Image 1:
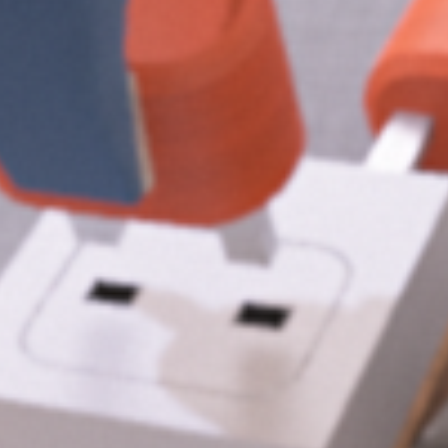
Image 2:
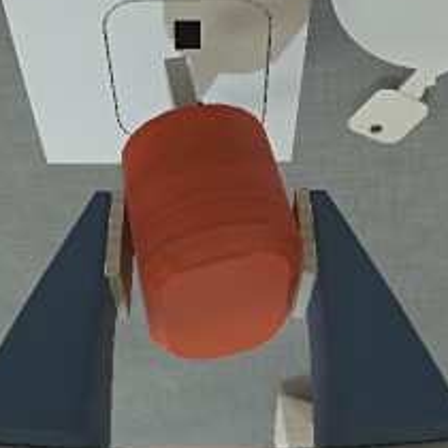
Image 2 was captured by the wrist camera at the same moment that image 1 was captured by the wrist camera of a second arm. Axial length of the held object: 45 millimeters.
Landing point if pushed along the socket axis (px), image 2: (178,80)
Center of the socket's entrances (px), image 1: (186,304)
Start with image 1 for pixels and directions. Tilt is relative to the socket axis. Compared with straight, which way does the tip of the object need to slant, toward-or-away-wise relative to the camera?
Toward the camera
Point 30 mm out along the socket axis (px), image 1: (155,122)
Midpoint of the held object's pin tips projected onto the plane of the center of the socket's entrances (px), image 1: (185,292)
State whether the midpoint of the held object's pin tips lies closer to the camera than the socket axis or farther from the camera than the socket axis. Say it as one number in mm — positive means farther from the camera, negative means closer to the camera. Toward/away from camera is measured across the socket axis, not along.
2.5
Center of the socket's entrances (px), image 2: (189,76)
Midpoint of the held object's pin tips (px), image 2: (177,108)
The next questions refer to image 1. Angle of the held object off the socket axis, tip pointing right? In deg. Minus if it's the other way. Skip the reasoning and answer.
6
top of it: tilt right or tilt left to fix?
right
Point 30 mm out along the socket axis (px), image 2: (186,194)
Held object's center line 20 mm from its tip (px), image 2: (196,188)
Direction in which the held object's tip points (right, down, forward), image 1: [0.18, 0.61, 0.77]
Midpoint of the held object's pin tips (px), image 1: (177,246)
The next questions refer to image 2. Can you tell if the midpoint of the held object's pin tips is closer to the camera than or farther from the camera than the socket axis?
Farther
